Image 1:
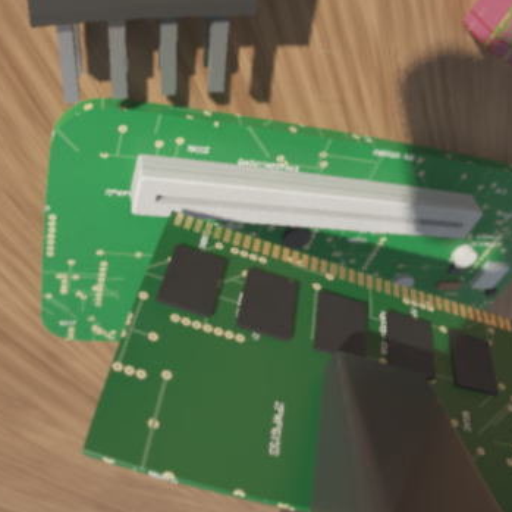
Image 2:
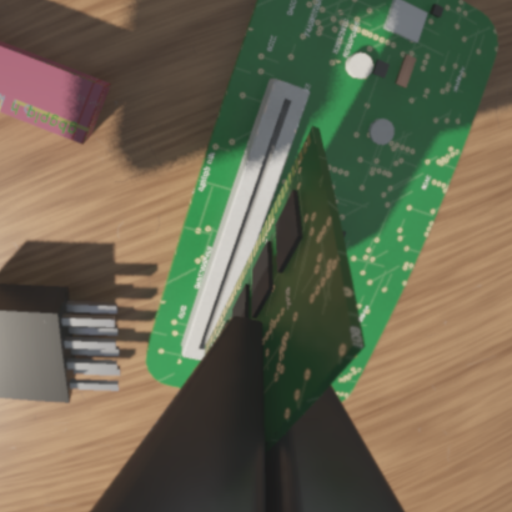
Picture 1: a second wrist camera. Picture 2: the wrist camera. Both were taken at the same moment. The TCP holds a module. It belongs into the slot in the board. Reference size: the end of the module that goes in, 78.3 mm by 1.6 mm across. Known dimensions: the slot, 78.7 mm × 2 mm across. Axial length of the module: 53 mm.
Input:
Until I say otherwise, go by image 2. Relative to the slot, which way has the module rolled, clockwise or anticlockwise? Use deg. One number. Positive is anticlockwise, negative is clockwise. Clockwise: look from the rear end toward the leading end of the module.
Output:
1
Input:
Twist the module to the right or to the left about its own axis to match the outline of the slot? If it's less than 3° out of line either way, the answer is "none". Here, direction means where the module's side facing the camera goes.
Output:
none
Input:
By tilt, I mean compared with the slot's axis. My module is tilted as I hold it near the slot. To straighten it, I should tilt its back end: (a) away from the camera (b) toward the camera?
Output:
b
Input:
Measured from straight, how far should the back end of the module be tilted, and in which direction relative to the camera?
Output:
16°, toward the camera
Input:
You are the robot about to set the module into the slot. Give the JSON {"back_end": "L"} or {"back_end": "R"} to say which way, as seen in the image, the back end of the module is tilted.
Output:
{"back_end": "L"}
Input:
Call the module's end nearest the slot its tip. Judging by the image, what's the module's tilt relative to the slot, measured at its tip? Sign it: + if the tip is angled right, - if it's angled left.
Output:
15°
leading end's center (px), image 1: (355, 272)
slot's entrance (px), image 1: (330, 213)
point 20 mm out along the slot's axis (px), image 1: (359, 284)
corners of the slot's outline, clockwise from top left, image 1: (163, 195), (461, 222), (457, 227), (161, 202)
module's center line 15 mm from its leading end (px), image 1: (354, 327)
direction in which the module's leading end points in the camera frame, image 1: [0.00, -0.63, 0.77]
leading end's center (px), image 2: (250, 259)
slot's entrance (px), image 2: (240, 235)
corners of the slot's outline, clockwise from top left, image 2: (283, 103), (290, 105), (205, 346), (199, 345)
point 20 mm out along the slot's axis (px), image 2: (252, 264)
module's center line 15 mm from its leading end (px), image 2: (250, 305)
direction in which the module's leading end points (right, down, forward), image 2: [0.00, -0.63, 0.77]
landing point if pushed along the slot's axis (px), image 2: (240, 234)
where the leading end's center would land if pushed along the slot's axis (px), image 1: (331, 213)
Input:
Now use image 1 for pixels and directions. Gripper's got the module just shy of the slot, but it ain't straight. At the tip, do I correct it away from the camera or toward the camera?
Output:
Toward
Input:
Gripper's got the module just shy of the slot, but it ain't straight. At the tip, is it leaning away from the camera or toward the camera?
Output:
Away
